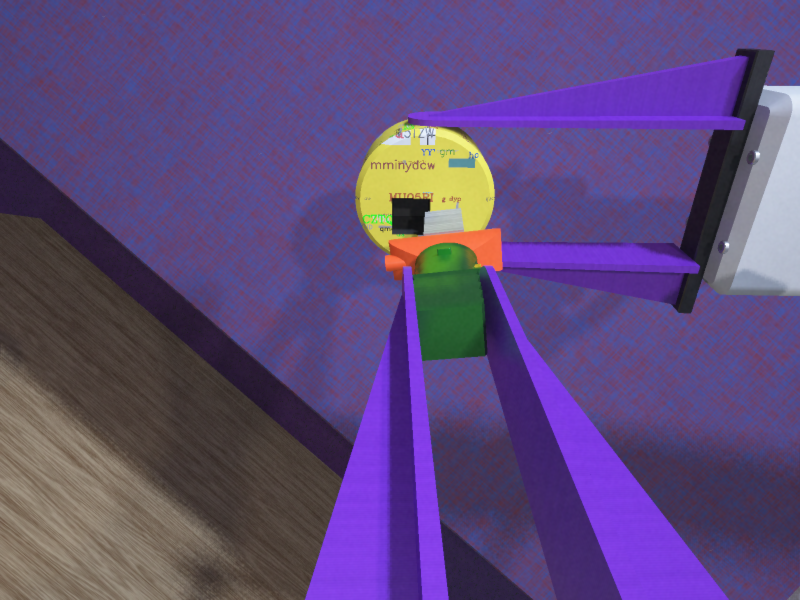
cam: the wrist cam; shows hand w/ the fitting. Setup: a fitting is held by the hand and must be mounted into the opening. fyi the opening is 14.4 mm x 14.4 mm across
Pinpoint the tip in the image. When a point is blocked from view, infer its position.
(444, 226)
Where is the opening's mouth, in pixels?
(410, 216)
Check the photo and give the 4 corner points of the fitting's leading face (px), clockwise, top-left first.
(426, 212), (460, 208), (462, 240), (429, 243)
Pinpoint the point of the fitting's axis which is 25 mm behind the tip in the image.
(445, 251)
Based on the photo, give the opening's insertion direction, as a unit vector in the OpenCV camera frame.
[0.02, -0.48, 0.88]
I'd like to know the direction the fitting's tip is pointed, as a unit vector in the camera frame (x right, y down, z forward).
[0.07, -0.46, 0.89]
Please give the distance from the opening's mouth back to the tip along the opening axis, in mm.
0.6
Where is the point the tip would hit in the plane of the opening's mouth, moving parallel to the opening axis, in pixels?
(444, 225)
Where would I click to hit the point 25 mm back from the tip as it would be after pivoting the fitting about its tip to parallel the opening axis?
(449, 252)
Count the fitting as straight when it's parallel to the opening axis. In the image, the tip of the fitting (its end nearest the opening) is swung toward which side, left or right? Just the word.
right
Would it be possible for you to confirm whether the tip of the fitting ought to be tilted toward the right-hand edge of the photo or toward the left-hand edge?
It ought to be tilted toward the left-hand edge.
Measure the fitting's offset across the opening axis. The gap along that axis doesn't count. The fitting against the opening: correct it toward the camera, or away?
toward the camera
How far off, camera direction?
4.9 mm too far from the camera.
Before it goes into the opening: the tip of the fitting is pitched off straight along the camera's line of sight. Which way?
Away from the lens
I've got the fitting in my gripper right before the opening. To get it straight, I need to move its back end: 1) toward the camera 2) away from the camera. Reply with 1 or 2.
2
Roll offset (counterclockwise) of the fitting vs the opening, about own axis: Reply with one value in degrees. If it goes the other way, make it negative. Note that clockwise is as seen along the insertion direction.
8.0
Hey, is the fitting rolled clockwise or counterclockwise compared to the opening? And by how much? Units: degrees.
8.0° counterclockwise
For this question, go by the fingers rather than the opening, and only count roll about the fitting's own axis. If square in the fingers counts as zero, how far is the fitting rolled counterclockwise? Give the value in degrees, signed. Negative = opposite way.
7.9
